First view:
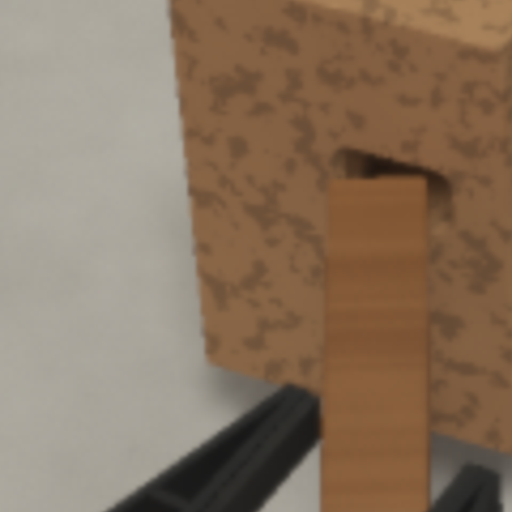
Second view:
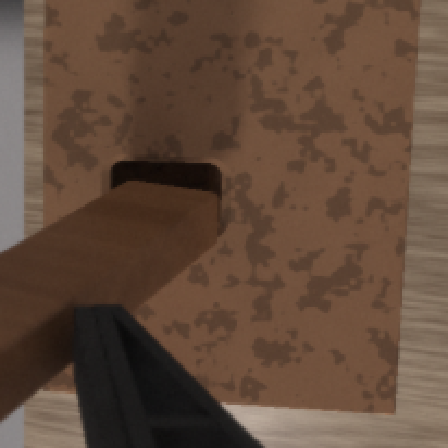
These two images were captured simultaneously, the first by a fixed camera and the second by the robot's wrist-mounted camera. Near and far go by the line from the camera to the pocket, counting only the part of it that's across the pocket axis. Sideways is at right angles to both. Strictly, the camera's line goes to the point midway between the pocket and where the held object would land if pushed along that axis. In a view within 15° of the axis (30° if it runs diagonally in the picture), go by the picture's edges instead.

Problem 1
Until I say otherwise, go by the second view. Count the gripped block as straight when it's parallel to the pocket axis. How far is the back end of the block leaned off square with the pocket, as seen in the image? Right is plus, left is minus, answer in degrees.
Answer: -24°
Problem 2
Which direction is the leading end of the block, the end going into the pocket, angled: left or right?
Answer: right
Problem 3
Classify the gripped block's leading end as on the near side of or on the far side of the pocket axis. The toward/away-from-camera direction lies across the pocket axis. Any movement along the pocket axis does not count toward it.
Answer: Far side
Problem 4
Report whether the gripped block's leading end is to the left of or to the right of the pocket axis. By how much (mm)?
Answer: Right, 1.0 mm
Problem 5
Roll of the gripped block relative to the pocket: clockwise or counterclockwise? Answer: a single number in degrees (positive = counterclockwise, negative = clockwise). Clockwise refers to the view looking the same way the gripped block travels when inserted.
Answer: 0
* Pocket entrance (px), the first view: [393, 191]
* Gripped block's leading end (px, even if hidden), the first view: [378, 195]
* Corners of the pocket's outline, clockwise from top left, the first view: [339, 150], [444, 179], [447, 231], [342, 202]
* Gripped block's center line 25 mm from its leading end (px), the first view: [377, 303]
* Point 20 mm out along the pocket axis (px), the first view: [340, 271]
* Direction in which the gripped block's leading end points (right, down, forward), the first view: [0.03, -0.61, 0.79]
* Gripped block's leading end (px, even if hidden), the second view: [172, 210]
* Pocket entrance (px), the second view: [165, 196]
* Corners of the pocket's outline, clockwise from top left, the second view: [109, 162], [223, 165], [220, 232], [108, 227]
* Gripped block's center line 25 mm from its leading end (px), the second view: [105, 257]
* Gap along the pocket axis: 3.1 mm
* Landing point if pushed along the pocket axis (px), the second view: [172, 205]
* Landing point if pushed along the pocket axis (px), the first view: [386, 182]
